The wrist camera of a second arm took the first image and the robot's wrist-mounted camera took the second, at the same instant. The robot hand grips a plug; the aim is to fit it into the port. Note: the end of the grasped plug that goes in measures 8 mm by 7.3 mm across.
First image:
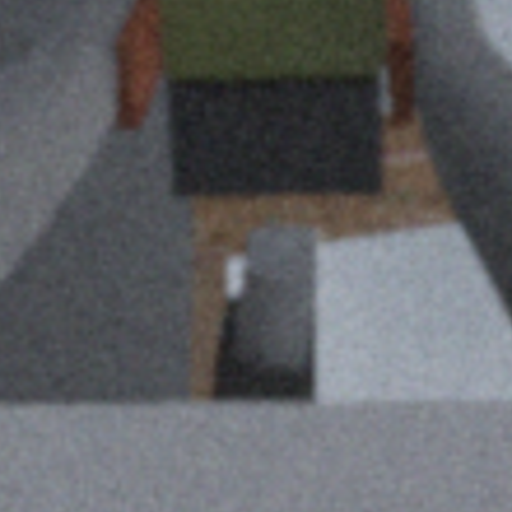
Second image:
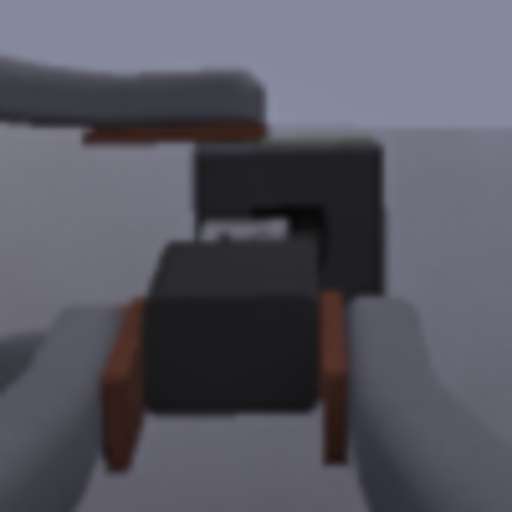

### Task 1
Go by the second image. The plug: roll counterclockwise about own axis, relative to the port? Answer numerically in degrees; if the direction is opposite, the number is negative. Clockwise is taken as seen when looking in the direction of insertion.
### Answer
0
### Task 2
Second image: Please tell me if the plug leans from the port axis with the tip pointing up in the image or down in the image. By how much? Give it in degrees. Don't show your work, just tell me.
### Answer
up, 7°
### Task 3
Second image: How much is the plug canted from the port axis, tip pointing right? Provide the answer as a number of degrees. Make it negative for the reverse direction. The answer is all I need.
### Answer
+2
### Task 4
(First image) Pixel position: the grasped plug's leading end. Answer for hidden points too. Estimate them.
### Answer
(282, 250)
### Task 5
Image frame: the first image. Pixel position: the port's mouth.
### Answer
(281, 129)
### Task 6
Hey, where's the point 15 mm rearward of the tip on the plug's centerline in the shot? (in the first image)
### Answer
(268, 363)
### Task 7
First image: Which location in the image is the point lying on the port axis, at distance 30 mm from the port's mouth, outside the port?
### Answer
(287, 349)
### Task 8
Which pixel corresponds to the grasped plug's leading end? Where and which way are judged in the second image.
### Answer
(246, 257)
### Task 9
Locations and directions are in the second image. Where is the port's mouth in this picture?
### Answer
(290, 241)
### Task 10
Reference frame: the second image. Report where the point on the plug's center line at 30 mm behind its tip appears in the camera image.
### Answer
(232, 350)
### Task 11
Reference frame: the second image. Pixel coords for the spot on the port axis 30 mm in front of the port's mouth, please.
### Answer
(300, 283)
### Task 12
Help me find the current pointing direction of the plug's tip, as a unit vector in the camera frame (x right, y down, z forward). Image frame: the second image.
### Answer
[-0.02, -0.14, 0.99]
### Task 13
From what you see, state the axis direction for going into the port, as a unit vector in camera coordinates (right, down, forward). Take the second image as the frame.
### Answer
[-0.06, -0.02, 1.00]
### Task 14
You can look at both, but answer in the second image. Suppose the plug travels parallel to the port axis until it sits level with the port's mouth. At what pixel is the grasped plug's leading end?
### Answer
(246, 243)
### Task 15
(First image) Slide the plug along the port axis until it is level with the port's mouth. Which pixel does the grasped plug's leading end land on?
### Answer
(279, 160)
